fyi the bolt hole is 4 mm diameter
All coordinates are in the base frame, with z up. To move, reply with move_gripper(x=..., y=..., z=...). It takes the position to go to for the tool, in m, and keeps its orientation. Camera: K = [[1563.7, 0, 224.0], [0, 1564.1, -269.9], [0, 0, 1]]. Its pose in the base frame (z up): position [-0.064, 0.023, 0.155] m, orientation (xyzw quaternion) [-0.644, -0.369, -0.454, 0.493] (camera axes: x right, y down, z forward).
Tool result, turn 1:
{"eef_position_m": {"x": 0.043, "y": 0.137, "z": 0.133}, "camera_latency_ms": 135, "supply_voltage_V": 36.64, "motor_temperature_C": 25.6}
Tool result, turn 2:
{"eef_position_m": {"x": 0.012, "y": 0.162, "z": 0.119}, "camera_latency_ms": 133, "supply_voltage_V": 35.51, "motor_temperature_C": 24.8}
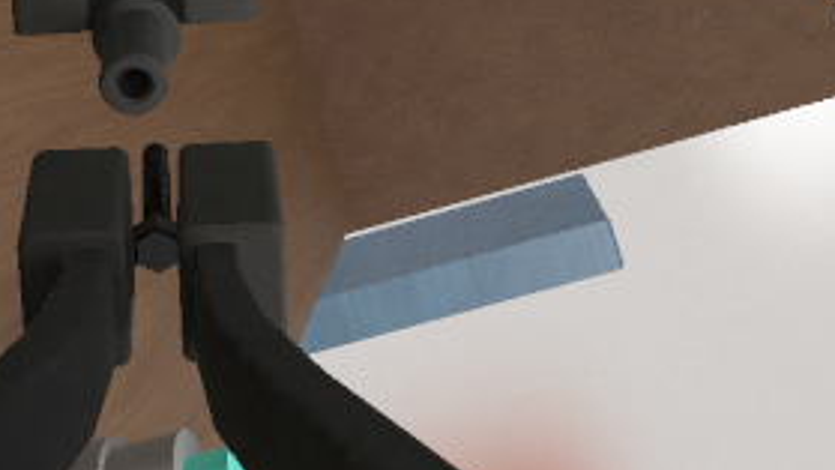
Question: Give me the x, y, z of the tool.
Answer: {"x": 0.012, "y": 0.162, "z": 0.119}
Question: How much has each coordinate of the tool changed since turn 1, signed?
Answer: {"x": -0.031, "y": 0.025, "z": -0.014}
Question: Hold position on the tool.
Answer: move_gripper(x=0.012, y=0.162, z=0.119)
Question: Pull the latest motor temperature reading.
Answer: 24.8 C
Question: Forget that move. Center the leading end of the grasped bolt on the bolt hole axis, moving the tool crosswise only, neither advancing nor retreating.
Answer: move_gripper(x=0.009, y=0.162, z=0.117)
